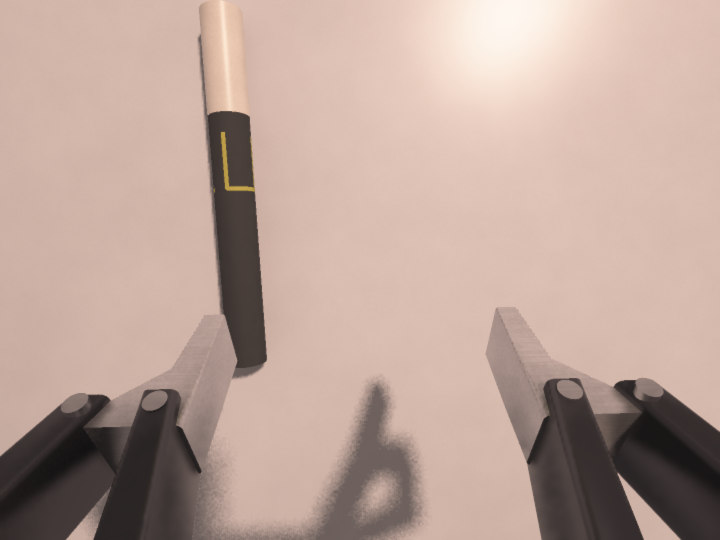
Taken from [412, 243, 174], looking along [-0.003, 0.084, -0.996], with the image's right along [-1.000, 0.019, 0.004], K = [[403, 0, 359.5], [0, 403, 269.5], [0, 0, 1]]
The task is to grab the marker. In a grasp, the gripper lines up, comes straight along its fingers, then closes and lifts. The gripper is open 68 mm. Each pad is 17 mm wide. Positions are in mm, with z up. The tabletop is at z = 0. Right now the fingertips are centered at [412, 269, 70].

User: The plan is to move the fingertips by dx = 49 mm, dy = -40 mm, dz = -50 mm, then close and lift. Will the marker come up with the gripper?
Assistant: No.
